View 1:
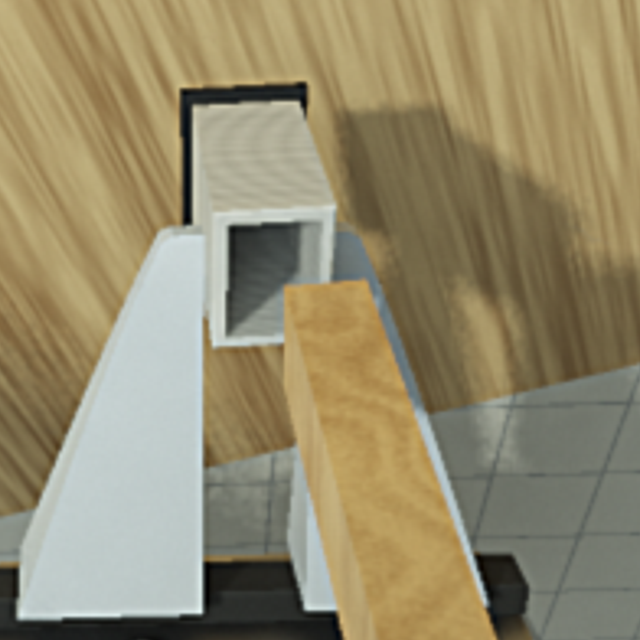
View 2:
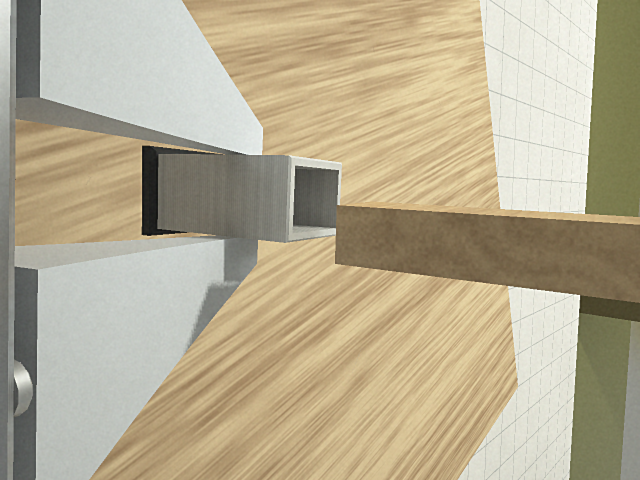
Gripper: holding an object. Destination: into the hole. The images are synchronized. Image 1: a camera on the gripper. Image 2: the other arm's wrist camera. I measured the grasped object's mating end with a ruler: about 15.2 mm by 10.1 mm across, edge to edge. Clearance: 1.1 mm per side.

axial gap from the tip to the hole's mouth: 9 mm
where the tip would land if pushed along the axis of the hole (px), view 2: [310, 226]
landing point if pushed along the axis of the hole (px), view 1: [312, 294]
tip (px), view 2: [354, 230]
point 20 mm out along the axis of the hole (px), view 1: [295, 369]
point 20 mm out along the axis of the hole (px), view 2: [416, 205]
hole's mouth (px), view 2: [317, 199]
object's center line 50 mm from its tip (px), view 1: [410, 626]
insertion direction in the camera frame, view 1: [-0.03, -0.57, 0.82]
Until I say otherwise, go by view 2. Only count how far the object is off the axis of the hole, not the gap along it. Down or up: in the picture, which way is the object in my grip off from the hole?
down
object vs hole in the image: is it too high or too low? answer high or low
low
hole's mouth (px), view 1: [273, 280]
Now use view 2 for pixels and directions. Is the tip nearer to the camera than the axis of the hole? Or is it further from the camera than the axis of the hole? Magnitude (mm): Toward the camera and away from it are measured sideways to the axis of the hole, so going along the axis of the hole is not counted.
nearer, 2 mm
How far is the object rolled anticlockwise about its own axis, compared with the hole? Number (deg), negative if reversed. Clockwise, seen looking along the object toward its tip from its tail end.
1.9
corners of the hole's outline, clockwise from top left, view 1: [226, 224], [323, 219], [316, 333], [225, 338]
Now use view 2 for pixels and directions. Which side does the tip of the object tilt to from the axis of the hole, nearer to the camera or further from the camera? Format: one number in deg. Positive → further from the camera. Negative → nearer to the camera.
0.0
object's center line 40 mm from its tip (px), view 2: [605, 253]
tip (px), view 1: [324, 334]
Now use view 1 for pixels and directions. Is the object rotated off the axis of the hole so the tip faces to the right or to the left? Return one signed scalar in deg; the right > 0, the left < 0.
0.0
